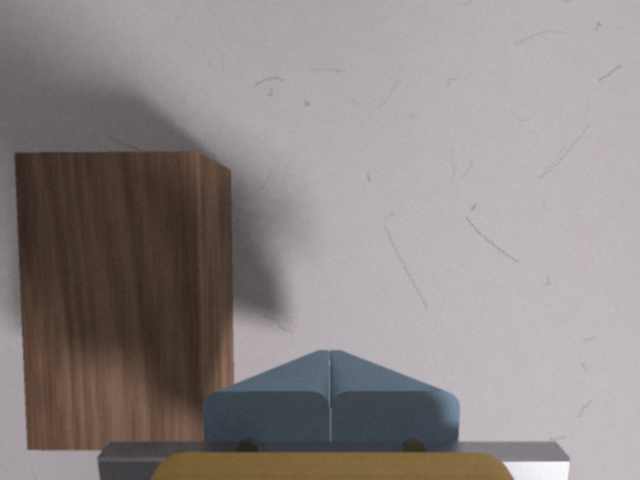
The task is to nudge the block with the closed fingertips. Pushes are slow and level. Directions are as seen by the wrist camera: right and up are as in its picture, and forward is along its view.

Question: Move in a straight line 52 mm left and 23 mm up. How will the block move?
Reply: It slides along with almost no turn.

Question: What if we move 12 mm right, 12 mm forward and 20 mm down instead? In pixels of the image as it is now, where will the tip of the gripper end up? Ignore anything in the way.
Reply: (359, 412)
